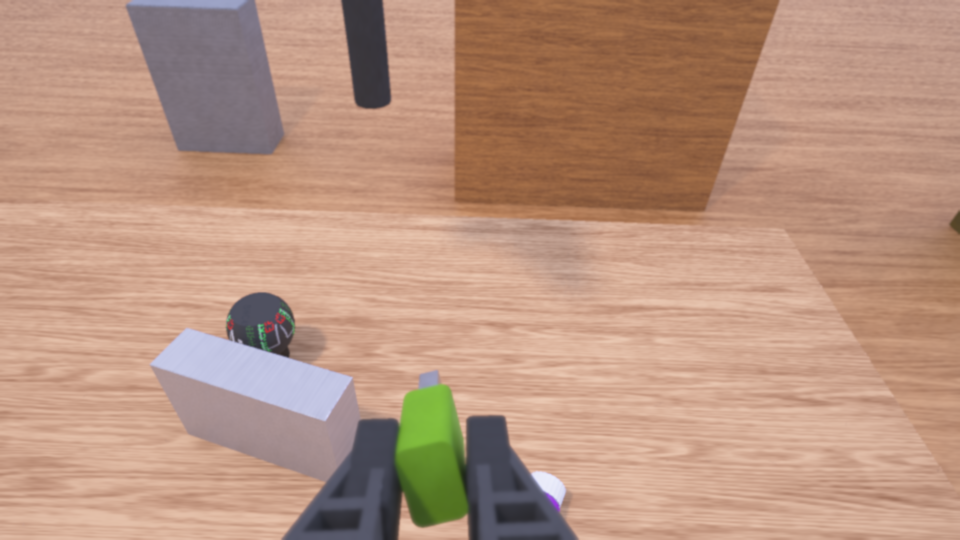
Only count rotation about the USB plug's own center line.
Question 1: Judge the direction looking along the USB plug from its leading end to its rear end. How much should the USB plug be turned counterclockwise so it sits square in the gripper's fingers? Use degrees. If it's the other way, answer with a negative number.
13
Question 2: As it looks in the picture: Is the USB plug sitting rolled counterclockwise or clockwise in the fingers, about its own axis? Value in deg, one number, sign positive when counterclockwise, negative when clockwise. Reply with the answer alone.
13
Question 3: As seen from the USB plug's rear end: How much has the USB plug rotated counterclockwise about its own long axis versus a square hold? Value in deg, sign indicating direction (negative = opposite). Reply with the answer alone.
13
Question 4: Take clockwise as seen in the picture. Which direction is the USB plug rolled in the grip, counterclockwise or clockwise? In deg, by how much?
13° counterclockwise
